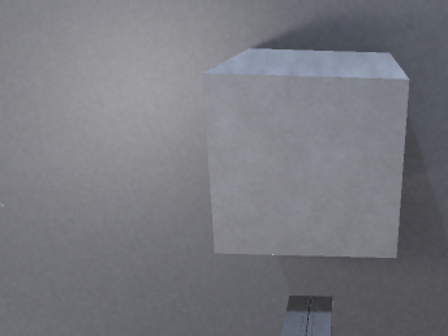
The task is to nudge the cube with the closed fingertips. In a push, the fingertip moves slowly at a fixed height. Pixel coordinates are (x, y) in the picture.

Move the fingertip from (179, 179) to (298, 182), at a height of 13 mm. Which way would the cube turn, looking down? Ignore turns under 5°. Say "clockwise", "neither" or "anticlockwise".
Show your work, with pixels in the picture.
In the picture, it goes mostly right.
The center of mass is at (313, 140). Projected to the push's height, it's at (316, 127).
The push's line passes below the center of mass.
Pushing right, below the center of mass, turns it counterclockwise.
Answer: anticlockwise
